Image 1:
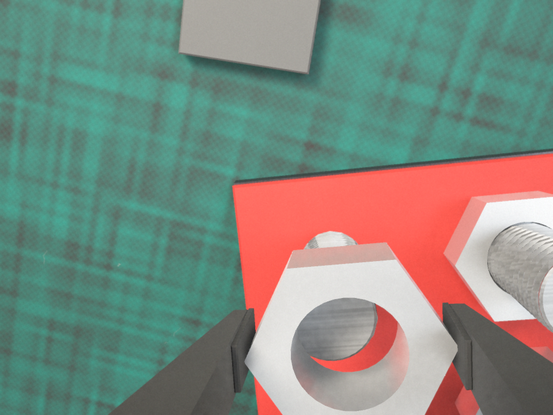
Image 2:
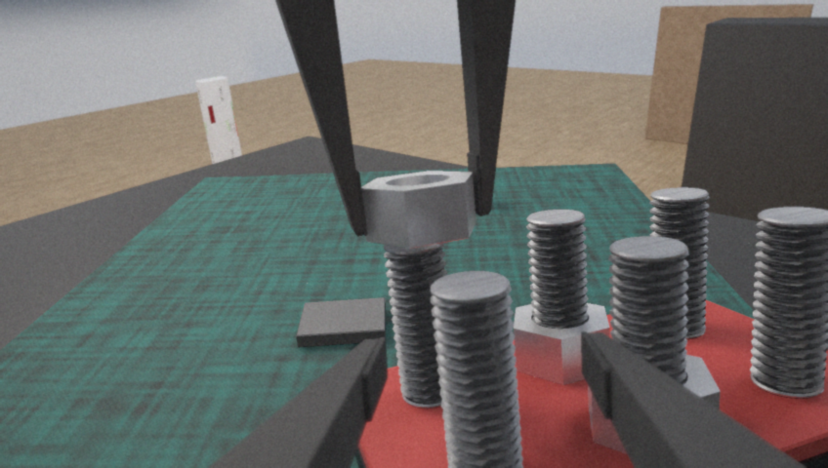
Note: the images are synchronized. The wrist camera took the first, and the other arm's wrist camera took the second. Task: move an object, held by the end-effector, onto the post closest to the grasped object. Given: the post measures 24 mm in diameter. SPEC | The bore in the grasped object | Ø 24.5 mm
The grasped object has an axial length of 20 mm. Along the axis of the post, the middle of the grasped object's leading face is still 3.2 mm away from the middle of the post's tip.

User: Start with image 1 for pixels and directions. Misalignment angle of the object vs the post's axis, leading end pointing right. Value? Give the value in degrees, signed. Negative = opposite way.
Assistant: -1
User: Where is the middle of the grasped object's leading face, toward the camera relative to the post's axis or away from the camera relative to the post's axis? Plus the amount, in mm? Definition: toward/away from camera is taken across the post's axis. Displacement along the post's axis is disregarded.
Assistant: away, 0.5 mm
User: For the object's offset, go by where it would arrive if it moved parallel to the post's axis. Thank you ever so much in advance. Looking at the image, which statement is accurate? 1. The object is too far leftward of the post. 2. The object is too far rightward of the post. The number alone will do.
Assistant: 2
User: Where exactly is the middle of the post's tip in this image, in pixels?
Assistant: (330, 317)
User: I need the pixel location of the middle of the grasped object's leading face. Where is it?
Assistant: (346, 323)
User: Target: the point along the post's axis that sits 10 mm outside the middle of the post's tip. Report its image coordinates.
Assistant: (329, 330)
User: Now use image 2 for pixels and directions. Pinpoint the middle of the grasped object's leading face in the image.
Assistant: (422, 232)
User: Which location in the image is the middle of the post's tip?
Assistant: (413, 241)
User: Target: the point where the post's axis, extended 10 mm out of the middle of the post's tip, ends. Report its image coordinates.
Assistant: (410, 216)
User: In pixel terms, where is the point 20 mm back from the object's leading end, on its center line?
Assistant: (417, 181)
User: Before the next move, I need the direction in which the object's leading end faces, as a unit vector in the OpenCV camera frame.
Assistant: [0.10, 0.96, 0.25]
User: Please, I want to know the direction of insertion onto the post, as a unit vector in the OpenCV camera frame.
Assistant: [0.11, 0.96, 0.25]
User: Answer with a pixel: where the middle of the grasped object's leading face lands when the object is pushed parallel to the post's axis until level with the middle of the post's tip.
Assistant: (423, 240)
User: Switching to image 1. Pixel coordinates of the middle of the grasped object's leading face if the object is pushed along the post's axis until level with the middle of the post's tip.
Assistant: (346, 319)
